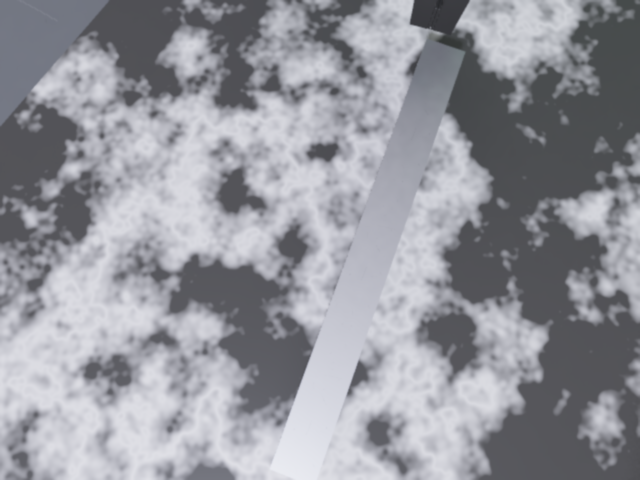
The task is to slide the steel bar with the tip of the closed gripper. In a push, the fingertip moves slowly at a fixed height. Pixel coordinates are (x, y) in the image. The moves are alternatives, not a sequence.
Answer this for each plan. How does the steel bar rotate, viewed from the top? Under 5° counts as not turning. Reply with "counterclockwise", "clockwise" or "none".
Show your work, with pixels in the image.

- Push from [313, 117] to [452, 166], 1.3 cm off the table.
Center of mass: [371, 250]
Looking along the push, its line passes 4.9 cm left of the center of mass.
Pushing on the left turns it clockwise.
Answer: clockwise

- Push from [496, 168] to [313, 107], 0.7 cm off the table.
Center of mass: [371, 250]
Looking along the push, its line passes 5.7 cm right of the center of mass.
Pushing on the right turns it counterclockwise.
Answer: counterclockwise

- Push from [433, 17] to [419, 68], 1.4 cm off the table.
Center of mass: [371, 250]
The line of the push goes through the center of mass.
That leaves almost no lever to turn it.
Answer: none
